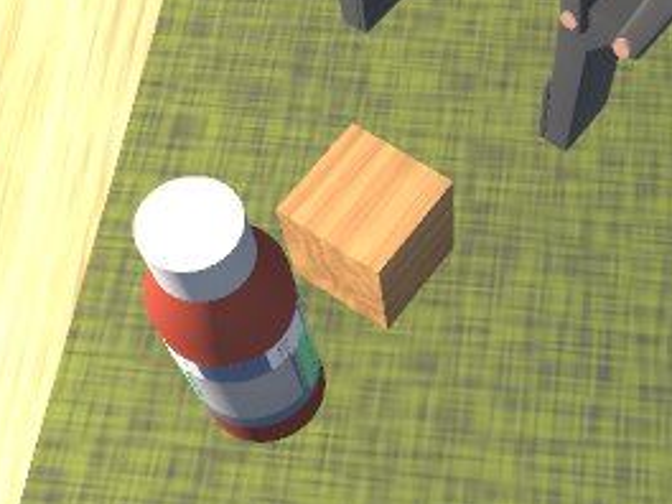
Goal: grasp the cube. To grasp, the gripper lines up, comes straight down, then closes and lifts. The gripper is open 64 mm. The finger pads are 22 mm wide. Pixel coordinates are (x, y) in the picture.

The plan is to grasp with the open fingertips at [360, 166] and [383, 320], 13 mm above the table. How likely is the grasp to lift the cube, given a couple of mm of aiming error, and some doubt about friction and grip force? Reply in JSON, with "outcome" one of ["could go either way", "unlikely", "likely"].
{"outcome": "likely"}
